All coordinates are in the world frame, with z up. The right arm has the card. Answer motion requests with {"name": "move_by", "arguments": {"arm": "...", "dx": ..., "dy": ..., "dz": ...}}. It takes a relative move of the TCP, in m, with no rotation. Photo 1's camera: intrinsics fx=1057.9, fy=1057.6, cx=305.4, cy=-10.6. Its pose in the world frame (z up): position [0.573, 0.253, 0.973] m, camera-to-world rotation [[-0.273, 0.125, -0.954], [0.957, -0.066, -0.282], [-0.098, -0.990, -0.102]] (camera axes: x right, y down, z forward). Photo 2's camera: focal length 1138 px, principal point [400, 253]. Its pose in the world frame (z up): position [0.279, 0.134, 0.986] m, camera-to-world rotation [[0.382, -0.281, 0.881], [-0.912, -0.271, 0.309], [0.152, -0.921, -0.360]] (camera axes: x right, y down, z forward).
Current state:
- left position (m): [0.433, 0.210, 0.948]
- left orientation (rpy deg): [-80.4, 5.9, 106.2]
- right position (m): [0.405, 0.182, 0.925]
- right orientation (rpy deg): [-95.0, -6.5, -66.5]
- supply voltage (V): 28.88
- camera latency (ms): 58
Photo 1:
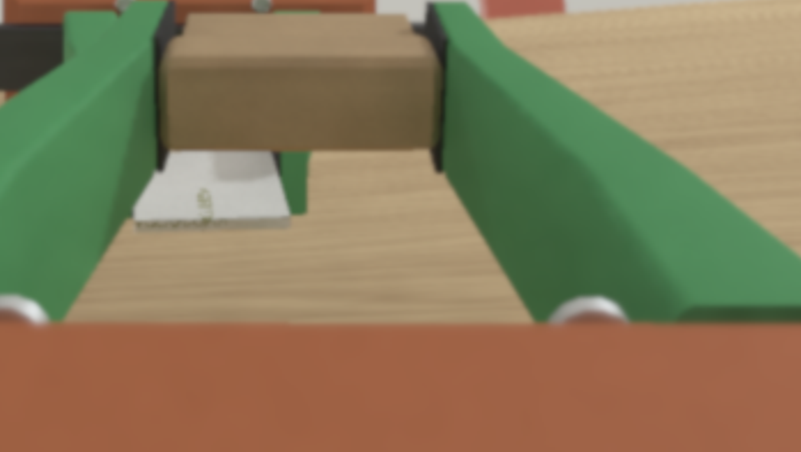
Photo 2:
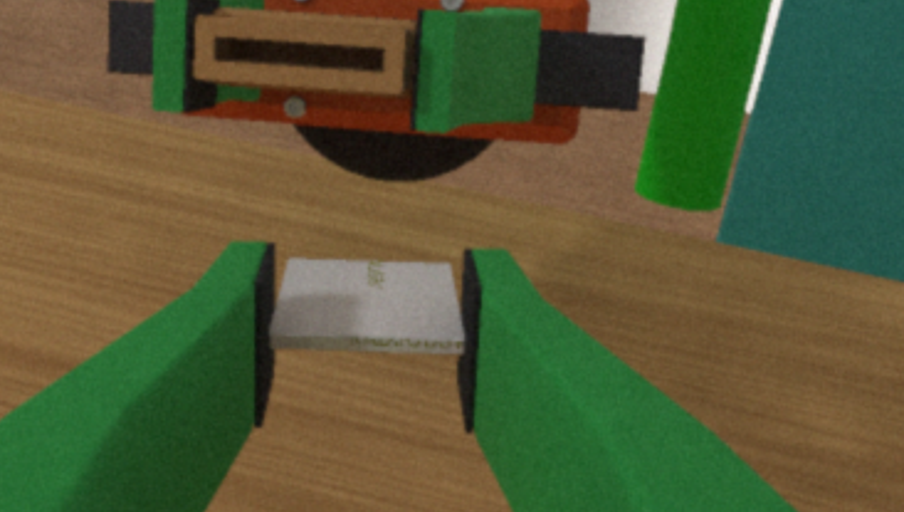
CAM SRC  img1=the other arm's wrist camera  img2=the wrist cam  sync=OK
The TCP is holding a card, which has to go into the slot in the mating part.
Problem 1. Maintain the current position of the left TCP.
{"name": "move_by", "arguments": {"arm": "left", "dx": 0.000, "dy": 0.000, "dz": 0.000}}
